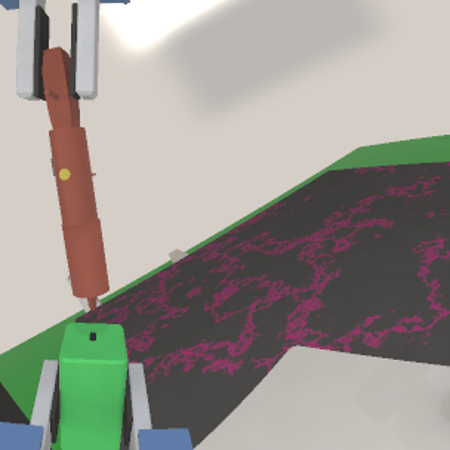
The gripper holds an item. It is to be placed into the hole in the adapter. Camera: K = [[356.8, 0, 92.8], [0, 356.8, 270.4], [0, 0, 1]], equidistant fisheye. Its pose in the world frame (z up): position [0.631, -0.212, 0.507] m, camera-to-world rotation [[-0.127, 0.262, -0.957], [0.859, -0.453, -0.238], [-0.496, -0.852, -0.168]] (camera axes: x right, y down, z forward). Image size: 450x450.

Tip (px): [93, 307]
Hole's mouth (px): [92, 336]
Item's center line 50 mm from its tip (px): [74, 176]
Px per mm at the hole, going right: 2.5
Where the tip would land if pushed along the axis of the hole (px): [92, 336]

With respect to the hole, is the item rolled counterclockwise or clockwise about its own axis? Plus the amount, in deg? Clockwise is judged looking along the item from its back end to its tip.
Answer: Hard to tell from this view: probably between 23 deg clockwise and 12 deg counterclockwise. I'd look again from closer, or from another side.

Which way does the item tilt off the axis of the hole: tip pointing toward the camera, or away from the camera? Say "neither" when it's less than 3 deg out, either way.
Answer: neither

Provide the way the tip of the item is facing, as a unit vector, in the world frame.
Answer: [-0.01, -0.37, -0.93]

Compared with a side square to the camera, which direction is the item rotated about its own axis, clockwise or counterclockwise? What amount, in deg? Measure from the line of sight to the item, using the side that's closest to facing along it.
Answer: Hard to tell from this view: somewhere between 28 deg clockwise and 7 deg counterclockwise. I'd look again from closer, or from another side.

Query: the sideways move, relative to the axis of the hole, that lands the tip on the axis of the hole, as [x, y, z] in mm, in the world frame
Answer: [0.1, 0.1, 0.0]

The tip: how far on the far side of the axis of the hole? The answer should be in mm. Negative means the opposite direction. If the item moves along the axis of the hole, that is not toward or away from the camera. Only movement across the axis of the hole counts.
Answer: 0

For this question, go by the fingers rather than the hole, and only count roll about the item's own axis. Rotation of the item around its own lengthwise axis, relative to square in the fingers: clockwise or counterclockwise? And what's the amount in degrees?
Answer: Unclear from this view: probably between 23 deg clockwise and 11 deg counterclockwise. A closer look or another angle would help.

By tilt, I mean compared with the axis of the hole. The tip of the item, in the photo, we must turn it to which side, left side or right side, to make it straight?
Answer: left
